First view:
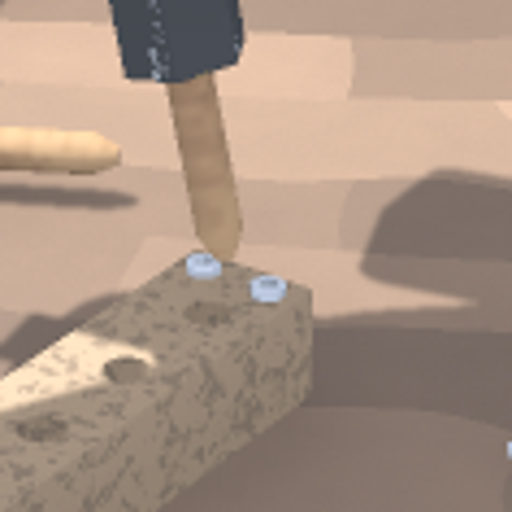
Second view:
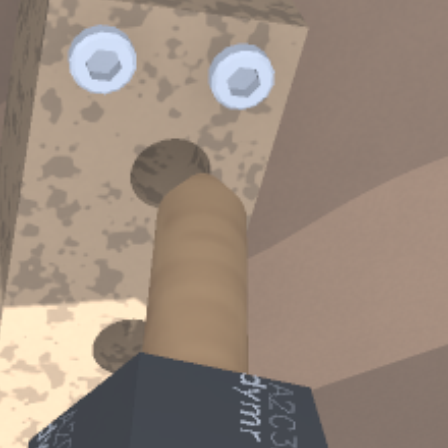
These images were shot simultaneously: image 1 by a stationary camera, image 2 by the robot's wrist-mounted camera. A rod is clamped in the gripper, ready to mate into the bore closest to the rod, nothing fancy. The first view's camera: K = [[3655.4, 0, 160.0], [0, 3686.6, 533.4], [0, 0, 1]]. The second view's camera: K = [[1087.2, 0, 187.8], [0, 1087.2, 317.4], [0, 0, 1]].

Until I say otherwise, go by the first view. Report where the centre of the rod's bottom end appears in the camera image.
(225, 256)

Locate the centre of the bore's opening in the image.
(207, 313)

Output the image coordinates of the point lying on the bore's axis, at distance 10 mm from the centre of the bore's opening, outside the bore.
(208, 260)

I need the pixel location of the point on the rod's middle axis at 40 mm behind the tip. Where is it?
(180, 32)

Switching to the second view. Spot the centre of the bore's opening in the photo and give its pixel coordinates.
(170, 174)

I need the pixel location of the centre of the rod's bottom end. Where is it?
(203, 190)

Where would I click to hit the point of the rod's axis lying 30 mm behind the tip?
(192, 414)

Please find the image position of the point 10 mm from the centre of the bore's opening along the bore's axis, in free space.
(189, 231)

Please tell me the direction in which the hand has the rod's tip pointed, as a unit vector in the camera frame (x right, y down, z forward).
[0.04, -0.63, 0.78]

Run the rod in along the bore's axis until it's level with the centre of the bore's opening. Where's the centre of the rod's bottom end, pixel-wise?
(185, 140)

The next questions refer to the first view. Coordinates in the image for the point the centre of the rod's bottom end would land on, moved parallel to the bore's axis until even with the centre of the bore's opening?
(224, 304)

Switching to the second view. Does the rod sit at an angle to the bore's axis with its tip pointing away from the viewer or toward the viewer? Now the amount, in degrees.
Away, 5°

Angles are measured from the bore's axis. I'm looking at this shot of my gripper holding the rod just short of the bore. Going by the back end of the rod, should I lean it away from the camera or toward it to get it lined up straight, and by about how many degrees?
Away from the camera, 5°

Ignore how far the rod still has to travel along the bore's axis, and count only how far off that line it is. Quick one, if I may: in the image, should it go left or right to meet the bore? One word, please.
left

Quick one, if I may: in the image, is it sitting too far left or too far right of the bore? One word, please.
right

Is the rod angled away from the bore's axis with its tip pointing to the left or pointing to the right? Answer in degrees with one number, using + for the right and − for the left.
12

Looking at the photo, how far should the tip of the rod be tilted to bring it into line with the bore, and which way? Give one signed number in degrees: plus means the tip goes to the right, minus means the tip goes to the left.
-12°

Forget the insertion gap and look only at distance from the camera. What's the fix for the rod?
Move it away from the camera.

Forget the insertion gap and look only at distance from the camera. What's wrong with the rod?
Too close to the camera.

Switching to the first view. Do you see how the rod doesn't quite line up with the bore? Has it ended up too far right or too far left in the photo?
It's ended up too far right.

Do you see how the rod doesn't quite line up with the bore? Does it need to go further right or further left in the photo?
It needs to go further left.

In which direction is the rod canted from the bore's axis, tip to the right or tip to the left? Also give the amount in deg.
Right, 11°
